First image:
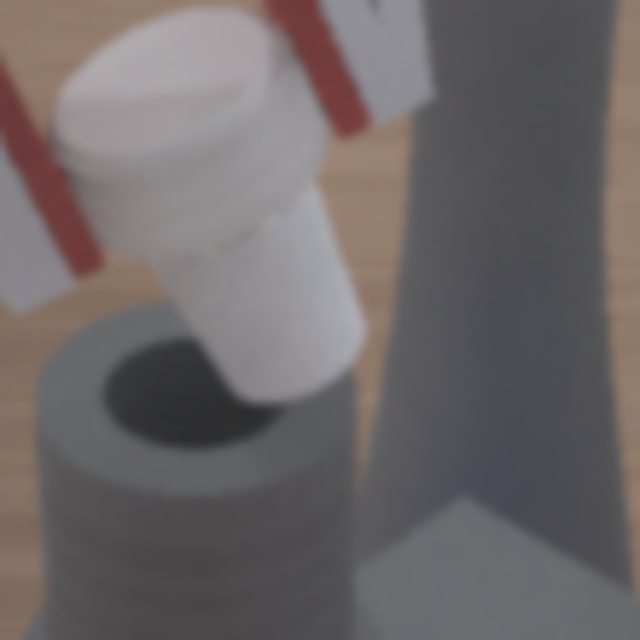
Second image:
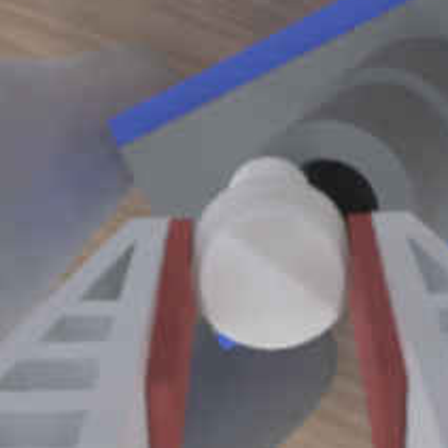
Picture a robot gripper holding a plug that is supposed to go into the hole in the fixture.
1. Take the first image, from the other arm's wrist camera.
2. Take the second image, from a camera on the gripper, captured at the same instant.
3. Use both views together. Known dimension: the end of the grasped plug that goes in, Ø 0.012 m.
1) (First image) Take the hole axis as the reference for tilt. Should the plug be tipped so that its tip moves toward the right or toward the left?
Its tip should move toward the left.

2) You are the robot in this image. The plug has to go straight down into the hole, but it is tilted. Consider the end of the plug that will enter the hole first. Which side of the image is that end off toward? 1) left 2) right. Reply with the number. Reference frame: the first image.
2

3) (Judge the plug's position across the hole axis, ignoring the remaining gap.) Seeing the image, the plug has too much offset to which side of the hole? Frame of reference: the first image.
The right

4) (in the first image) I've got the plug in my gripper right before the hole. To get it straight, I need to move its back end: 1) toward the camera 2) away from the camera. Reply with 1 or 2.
2

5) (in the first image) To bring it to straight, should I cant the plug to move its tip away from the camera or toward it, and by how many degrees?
Tip toward the camera, 2°

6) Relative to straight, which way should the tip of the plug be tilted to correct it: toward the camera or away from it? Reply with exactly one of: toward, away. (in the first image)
toward
